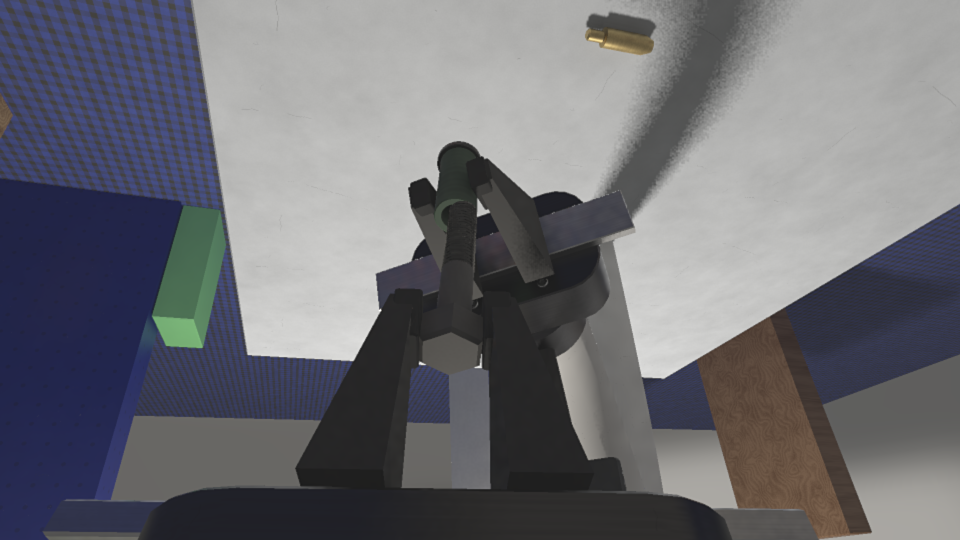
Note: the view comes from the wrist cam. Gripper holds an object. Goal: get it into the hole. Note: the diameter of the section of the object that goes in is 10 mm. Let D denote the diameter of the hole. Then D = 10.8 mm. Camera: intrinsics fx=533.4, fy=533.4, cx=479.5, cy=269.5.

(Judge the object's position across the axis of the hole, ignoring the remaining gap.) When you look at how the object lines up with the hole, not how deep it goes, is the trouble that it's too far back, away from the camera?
No

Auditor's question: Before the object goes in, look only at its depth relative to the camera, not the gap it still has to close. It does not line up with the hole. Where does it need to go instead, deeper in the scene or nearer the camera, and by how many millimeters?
Deeper in the scene, 8.2 mm

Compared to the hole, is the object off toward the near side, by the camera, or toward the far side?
Toward the near side, 8.2 mm.

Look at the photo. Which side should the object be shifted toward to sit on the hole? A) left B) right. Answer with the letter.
A
